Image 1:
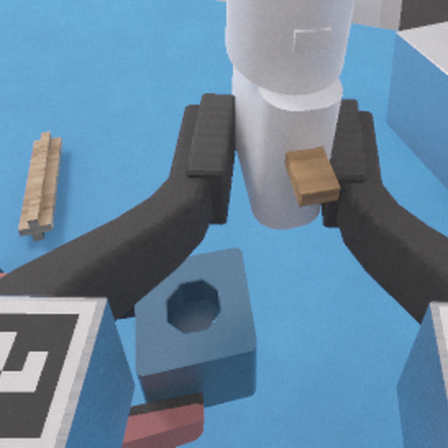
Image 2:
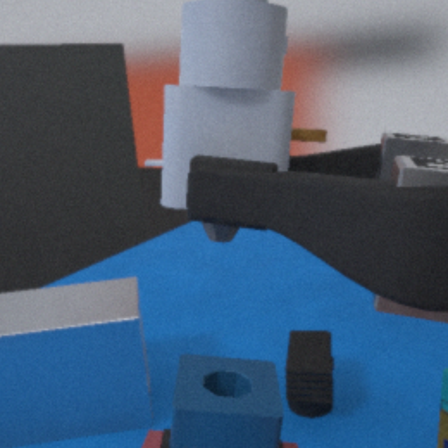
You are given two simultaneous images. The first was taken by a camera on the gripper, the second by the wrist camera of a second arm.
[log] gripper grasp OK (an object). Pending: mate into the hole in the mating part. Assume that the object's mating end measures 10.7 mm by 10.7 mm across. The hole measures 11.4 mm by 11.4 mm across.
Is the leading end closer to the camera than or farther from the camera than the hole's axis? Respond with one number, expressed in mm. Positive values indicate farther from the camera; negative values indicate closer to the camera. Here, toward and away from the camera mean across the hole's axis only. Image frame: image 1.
5.9
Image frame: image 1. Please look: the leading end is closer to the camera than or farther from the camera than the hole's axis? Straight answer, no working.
farther
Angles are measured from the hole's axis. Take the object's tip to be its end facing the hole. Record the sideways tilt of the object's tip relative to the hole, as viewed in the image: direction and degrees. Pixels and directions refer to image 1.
Left, 3°
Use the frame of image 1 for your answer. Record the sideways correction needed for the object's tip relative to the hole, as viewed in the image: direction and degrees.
Right, 3°
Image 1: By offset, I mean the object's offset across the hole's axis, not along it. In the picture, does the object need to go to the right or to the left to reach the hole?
It needs to go to the left.
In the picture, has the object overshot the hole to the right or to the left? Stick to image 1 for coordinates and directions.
It has overshot to the right.
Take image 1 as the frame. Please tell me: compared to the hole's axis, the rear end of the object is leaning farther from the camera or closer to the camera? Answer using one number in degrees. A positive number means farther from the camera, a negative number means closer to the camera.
1
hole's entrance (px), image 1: [193, 305]
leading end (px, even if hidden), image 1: [270, 192]
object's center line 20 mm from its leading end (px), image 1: [277, 119]
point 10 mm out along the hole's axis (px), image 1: [190, 281]
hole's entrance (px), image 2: [227, 382]
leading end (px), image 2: [220, 239]
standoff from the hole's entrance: 30.1 mm
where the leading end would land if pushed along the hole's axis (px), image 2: [211, 346]
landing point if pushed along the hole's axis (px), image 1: [267, 272]
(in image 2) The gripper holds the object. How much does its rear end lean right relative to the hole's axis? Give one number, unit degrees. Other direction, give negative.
-1
